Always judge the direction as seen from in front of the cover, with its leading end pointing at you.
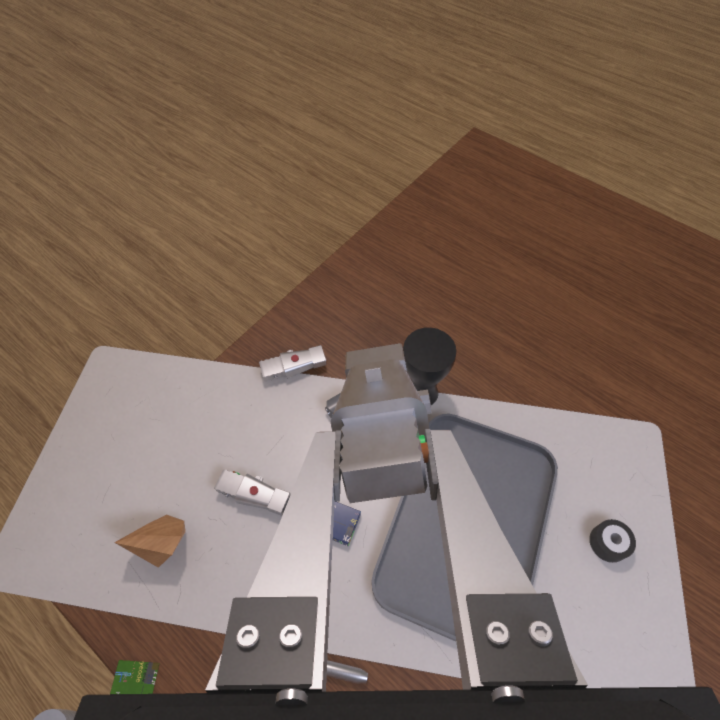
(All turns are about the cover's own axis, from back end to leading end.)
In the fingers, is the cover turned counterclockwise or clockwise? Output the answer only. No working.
clockwise
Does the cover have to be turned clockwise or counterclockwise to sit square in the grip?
counterclockwise
